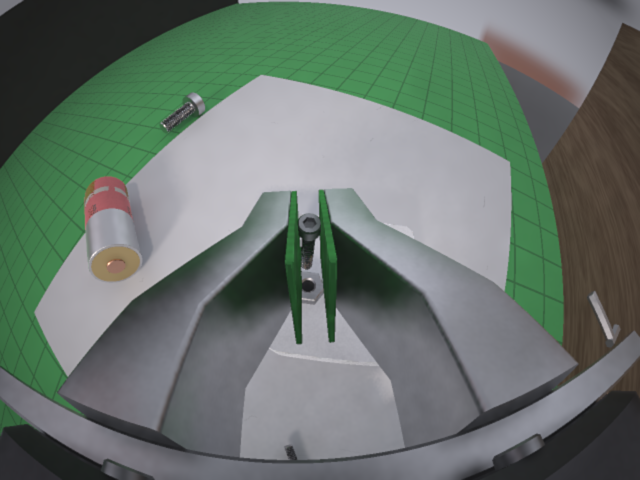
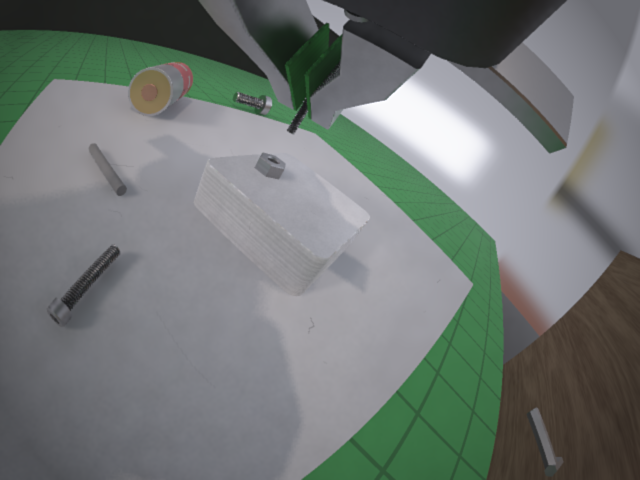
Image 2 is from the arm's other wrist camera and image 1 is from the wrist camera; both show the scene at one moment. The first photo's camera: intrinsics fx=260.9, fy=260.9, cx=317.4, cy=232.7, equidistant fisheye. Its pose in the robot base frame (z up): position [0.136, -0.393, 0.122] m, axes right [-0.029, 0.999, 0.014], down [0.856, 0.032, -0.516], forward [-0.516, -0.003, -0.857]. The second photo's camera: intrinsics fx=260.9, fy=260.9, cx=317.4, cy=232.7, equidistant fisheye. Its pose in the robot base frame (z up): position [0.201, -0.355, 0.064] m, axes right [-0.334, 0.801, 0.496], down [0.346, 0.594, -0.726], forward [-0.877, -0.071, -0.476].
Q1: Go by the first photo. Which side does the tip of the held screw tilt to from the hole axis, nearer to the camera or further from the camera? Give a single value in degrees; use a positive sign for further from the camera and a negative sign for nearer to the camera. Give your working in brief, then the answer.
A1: Tip at (306, 264)
20 mm back along its center line: (308, 238)
If it were straight, that would be at (304, 235)
The difference has a component of 3.0 px nearer to the camera
At about 3.11 px/mm, that's 3.0 / 3.11 = 1.0 mm
Its top leans asin(1.0 / 20) = 3° that way, so its tip points further from the camera
=> 3
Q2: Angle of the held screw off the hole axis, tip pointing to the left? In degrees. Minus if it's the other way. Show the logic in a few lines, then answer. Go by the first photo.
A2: Tip at (306, 264)
20 mm back along its center line: (308, 238)
If it were straight, that would be at (304, 235)
The difference has a component of 3.5 px to the right
At about 3.6 px/mm, that's 3.5 / 3.6 = 1.0 mm
Its top leans asin(1.0 / 20) = 3° that way, so its tip points to the left
=> 3
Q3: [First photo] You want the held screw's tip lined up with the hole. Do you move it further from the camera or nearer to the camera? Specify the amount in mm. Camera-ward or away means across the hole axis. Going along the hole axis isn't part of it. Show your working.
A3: The first photo: tip at (306, 264), hole at (307, 285)
The second photo: tip at (290, 132), hole at (273, 160)
Let g be the gap along the axis, d the offset away from the first photo's camera, and s the offset to the right in the first photo
s ≈ 0.0 mm
In the first photo it looks 7.1 mm out along the axis: 0.34 g + 0.94 d = 7.1
In the second photo it looks 13.8 mm out along the axis: 0.94 g + 0.32 d - 0.1 s = 13.8
Solving: g = 13.8 mm, d = 2.6 mm
=> Nearer, 2.6 mm
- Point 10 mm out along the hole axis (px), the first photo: (307, 275)
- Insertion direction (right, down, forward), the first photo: [-0.01, 0.52, 0.86]
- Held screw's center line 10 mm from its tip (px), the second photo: (302, 112)
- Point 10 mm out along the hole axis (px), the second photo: (284, 140)
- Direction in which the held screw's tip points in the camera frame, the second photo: [-0.52, 0.68, 0.52]
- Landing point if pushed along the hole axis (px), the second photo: (275, 159)
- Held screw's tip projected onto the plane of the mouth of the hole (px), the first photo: (307, 279)
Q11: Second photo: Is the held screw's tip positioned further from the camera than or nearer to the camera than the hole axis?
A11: Further
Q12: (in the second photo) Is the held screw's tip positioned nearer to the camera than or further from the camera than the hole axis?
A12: Further
